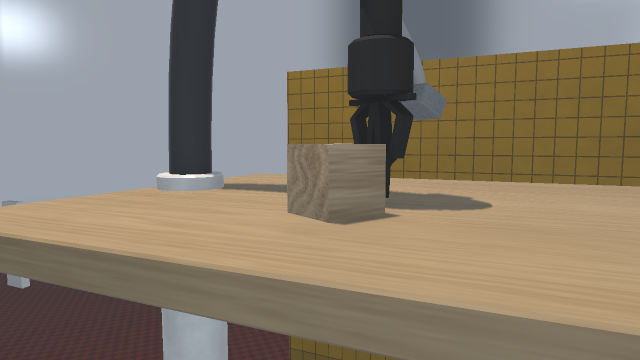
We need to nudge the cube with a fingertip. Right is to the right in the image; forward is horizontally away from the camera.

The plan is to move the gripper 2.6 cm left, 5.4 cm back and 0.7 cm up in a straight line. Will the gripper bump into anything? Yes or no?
Yes
